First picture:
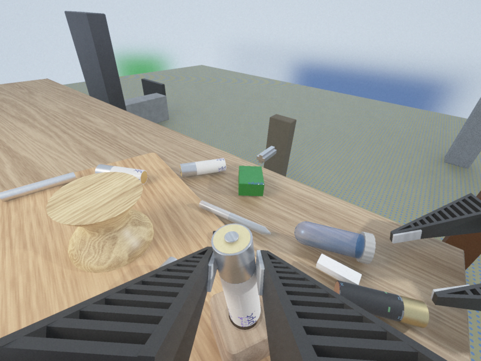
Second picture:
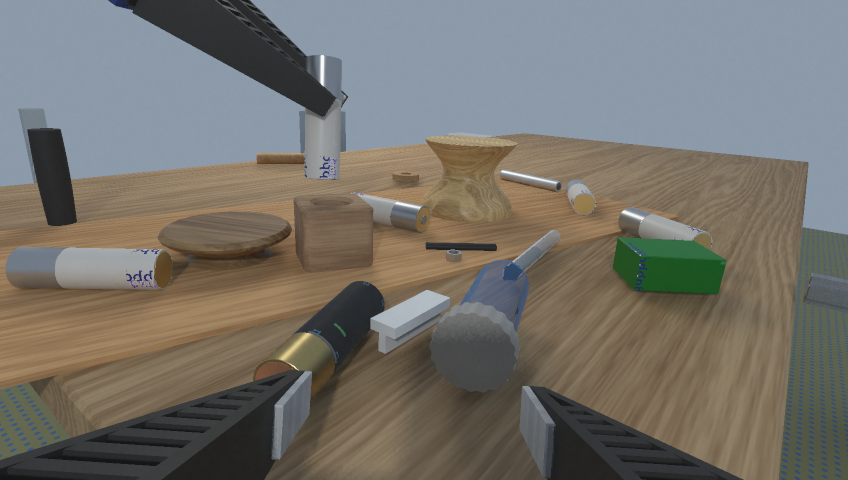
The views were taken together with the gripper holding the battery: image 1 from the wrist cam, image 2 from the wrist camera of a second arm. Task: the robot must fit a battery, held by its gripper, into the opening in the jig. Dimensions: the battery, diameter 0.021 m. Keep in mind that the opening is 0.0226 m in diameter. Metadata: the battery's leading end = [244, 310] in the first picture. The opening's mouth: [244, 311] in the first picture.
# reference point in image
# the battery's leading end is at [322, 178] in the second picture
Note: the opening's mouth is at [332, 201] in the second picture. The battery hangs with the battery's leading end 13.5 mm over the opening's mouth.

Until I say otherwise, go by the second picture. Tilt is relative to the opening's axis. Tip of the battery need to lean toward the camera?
No

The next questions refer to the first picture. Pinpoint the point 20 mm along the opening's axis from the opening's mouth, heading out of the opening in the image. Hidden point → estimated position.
[246, 296]

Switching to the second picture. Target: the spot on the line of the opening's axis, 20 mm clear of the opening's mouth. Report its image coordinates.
[331, 168]

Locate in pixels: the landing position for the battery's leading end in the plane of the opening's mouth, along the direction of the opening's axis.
[322, 200]

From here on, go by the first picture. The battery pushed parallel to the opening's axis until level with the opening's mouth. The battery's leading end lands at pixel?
[243, 320]

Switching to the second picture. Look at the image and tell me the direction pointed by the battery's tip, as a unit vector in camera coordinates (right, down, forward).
[-0.05, 0.99, 0.16]

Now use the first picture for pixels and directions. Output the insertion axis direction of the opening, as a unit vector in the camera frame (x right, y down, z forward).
[-0.05, 0.83, 0.56]

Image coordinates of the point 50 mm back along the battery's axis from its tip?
[236, 263]

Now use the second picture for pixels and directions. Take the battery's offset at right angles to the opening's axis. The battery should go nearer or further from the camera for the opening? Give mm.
Nearer, 1.8 mm.

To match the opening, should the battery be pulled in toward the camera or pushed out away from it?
Pulled in

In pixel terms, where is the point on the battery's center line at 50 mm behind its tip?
[323, 94]

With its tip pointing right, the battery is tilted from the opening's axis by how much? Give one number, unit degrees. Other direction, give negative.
-2

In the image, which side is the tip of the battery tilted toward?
Left
